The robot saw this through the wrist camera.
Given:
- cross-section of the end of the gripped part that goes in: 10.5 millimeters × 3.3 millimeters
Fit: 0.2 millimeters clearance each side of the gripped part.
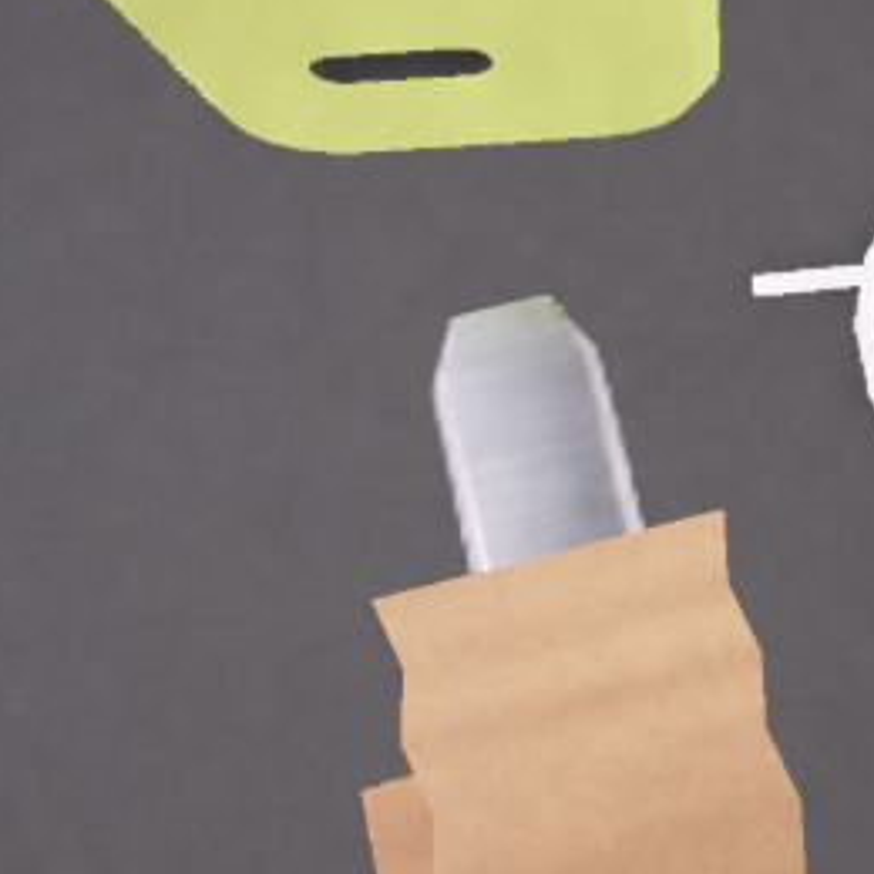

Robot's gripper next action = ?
Swing the gripped part's rear end 11° to the left and 3° away from the viewer, pivoting on its tip. Twist it 2° anticlockwise, as seen from its rear end. Shift the gripped part 5.5 mm to the left and 3.0 mm toward the viewer. Then push it straight in.
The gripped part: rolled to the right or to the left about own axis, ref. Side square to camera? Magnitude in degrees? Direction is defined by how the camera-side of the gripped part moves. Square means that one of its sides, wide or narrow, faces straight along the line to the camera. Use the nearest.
5° left
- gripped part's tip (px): (501, 310)
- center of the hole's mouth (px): (401, 66)
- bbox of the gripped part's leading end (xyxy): [447, 295, 554, 326]
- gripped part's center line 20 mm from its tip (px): (579, 643)
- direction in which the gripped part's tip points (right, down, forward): [-0.25, -0.95, 0.21]
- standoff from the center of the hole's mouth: 14.0 mm
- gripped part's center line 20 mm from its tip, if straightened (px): (508, 654)
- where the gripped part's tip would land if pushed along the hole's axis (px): (496, 90)
